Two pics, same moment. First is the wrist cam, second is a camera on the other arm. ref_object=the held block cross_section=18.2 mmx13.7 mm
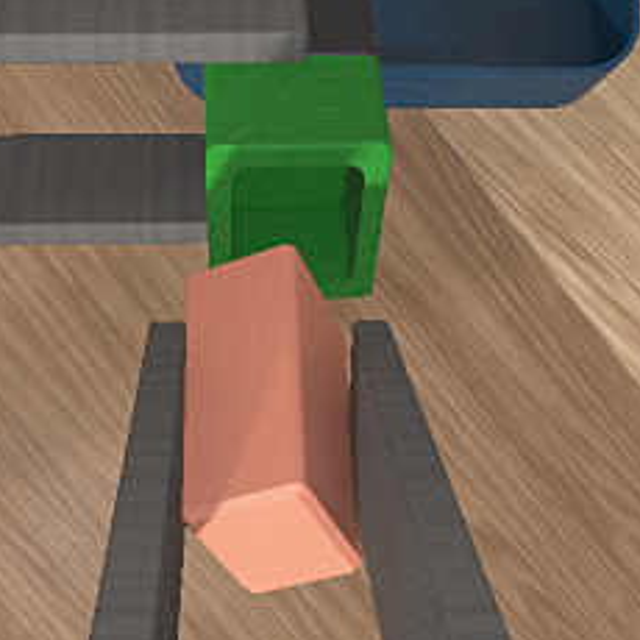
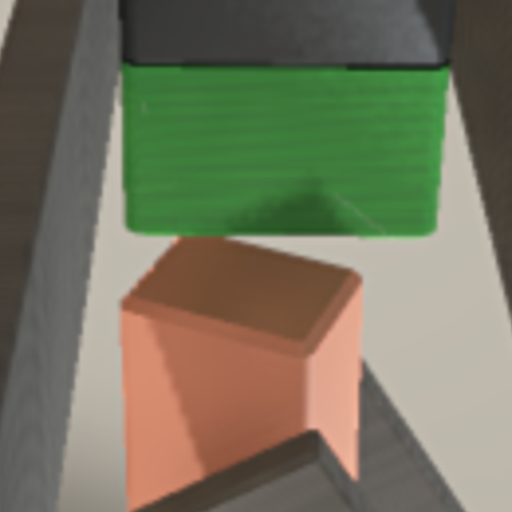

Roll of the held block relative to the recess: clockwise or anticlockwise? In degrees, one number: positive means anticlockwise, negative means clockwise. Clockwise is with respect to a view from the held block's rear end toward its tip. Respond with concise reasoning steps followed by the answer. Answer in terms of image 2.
Across its tip, its midline runs from (159, 260) to (329, 304)
Matched to the recess, that would run from (149, 282) to (335, 282)
So it's rolled about 25° anticlockwise
Answer: +25

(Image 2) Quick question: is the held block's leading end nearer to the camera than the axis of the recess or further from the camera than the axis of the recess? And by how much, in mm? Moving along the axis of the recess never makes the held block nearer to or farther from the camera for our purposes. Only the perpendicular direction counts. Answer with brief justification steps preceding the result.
Image 2: tip at (242, 282), recess at (278, 170)
Image 1: tip at (267, 304), recess at (295, 230)
Let g be the gap along the axis, d the offset away from image 2's camera, and s the offset to the right in image 2
s ≈ -2.9 mm
In image 2 it looks 9.8 mm out along the axis: 0.85 g - 0.53 d - 0.01 s = 9.8
In image 1 it looks -4.0 mm across the axis (right is positive): 1.0 d + 0.08 s = -4.0
Solving: g = 9.1 mm, d = -3.8 mm
Answer: Nearer, 3.8 mm

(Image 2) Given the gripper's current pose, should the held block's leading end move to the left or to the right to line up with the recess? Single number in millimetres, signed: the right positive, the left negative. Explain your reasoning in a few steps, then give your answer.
Tip at (242, 282), recess at (278, 170)
Gap along the axis ≈ 9.2 mm
Pushed straight in, it lands at (244, 192)
Its miss has a component of 33.5 px to the left
Scale that way ≈ 11.68 px/mm
Offset = 33.5 / 11.68 = 2.9 mm
Answer: +2.9

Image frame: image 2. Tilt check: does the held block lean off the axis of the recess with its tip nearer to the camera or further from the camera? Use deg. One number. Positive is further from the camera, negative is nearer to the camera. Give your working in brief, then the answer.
Tip at (242, 282)
10 mm back along its center line: (242, 375)
If it were straight, that would be at (241, 373)
The difference has a component of 1.6 px nearer to the camera
At about 7.13 px/mm, that's 1.6 / 7.13 = 0.2 mm
Its rear end leans asin(0.2 / 10) = 1° that way, so its tip points further from the camera
Answer: +1

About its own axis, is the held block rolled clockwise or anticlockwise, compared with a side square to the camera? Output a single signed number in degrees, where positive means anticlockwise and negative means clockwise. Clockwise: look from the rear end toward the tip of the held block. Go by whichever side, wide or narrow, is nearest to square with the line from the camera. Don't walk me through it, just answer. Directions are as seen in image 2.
+24

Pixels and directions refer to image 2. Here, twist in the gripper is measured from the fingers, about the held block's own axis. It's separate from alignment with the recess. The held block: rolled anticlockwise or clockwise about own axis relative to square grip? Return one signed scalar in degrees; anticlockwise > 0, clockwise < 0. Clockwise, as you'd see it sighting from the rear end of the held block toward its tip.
+25
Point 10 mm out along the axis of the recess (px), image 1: (299, 292)
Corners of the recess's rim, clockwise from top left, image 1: (230, 167), (366, 164), (352, 285), (231, 287)
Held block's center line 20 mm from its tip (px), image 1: (271, 441)
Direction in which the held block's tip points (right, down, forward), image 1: [-0.01, -0.84, 0.54]
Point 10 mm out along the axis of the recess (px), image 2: (275, 265)
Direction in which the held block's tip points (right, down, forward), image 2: [0.01, -0.90, -0.44]
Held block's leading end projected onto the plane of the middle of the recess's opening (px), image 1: (263, 248)
